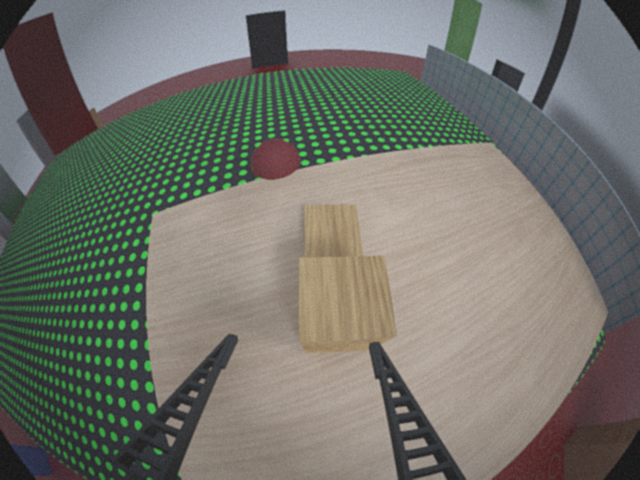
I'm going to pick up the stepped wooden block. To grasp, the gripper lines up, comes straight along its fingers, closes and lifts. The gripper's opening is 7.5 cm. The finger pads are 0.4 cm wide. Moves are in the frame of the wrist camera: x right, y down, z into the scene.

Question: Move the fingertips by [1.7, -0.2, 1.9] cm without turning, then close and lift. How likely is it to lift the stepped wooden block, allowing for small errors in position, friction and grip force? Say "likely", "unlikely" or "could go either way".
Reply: could go either way

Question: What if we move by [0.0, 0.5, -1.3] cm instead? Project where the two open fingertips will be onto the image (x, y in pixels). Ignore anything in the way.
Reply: [231, 354] and [372, 363]

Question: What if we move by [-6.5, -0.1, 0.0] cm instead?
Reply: [152, 321] and [254, 341]

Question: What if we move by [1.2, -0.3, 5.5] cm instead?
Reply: [274, 308] and [369, 311]
